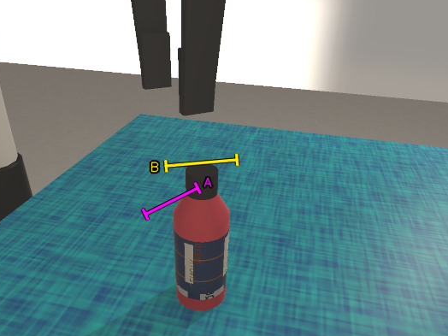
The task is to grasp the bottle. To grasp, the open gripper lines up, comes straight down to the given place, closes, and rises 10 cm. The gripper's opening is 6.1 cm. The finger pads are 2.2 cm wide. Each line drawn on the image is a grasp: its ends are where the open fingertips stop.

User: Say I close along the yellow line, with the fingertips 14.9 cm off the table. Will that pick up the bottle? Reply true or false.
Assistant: false
